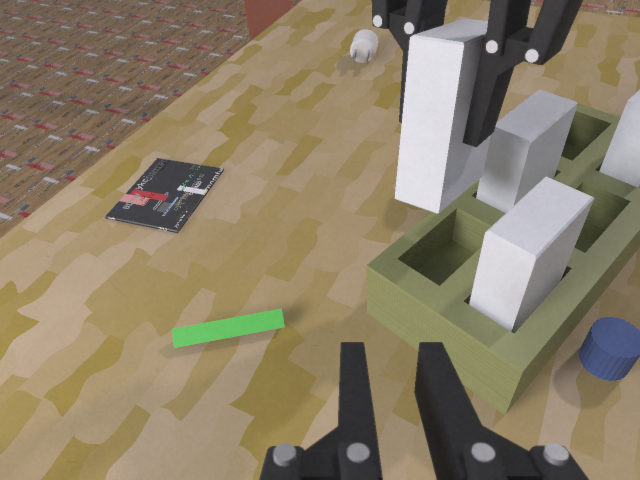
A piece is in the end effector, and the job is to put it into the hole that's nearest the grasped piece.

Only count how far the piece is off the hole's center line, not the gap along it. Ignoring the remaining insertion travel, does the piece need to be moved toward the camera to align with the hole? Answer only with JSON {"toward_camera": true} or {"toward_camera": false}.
{"toward_camera": true}
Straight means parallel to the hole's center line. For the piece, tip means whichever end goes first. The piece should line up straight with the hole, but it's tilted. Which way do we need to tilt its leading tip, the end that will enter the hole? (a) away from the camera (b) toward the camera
a
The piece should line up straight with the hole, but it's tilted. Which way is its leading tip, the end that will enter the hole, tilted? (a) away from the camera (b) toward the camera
b
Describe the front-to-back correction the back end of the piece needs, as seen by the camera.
Leaning toward the camera
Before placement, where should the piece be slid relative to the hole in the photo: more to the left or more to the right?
It should be slid more to the right.
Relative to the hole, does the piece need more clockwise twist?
Yes.
